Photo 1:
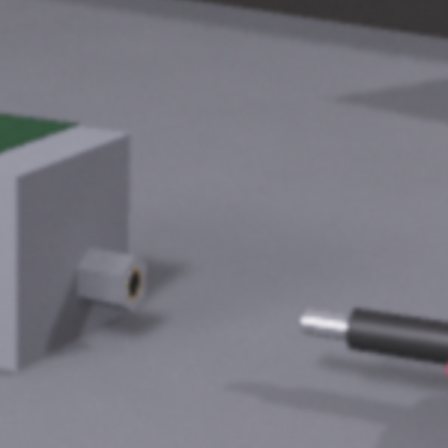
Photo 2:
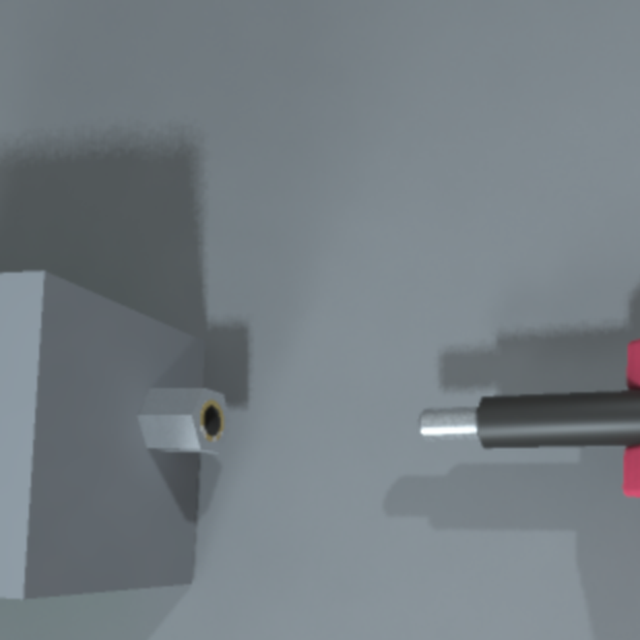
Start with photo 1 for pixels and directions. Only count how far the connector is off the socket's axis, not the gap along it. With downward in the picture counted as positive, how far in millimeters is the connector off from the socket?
+1.5 mm

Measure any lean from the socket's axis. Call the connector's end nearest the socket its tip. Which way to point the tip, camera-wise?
Away from the camera.

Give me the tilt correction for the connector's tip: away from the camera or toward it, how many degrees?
Away from the camera, 1.7°

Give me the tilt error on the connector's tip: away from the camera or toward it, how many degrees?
Toward the camera, 1.7°
